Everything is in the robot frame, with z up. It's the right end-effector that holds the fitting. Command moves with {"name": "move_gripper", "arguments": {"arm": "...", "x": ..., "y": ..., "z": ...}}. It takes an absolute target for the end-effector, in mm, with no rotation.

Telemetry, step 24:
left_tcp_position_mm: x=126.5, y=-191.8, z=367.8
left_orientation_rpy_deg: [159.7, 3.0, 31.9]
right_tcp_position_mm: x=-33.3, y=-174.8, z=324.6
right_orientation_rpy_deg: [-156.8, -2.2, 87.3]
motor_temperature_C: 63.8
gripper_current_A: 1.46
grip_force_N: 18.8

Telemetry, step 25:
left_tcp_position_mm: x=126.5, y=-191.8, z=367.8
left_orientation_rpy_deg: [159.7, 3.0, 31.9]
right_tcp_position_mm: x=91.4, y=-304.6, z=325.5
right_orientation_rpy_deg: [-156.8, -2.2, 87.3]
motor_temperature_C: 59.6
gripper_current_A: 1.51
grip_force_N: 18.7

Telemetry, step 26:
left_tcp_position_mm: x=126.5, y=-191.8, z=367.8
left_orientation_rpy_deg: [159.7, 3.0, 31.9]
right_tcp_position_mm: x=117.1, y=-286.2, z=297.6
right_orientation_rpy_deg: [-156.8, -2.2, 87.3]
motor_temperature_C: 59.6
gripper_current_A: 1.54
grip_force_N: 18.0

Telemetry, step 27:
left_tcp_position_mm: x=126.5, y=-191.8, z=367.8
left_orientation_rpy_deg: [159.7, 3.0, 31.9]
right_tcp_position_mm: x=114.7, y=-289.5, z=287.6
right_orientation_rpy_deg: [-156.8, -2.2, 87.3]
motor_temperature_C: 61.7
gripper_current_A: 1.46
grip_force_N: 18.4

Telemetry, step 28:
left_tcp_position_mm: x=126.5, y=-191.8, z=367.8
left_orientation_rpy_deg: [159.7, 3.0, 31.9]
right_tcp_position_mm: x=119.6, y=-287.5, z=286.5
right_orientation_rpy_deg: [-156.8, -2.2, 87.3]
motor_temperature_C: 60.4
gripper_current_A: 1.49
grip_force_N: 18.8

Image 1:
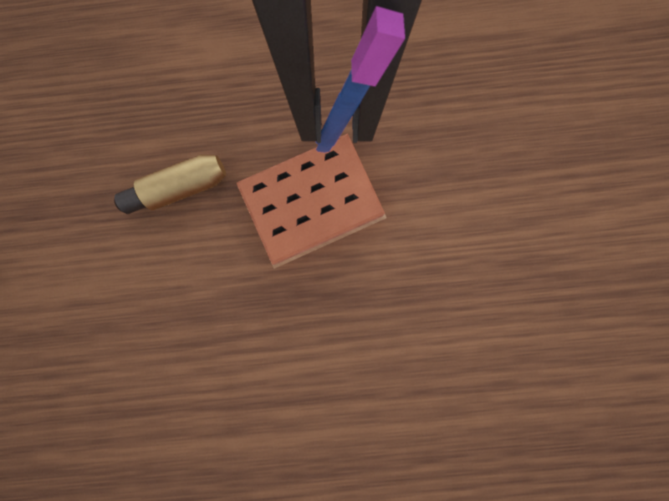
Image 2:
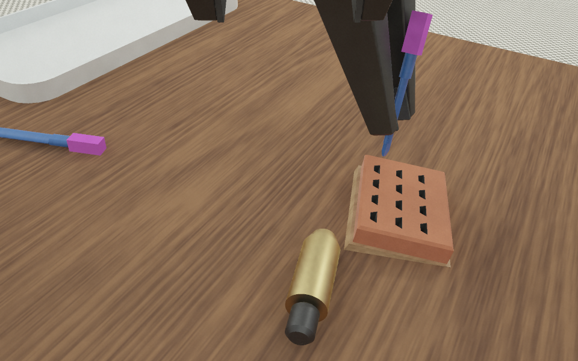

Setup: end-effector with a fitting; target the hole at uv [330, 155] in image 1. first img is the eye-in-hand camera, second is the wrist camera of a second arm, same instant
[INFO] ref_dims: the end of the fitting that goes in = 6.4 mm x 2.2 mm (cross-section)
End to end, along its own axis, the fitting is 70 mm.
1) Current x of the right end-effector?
119.6
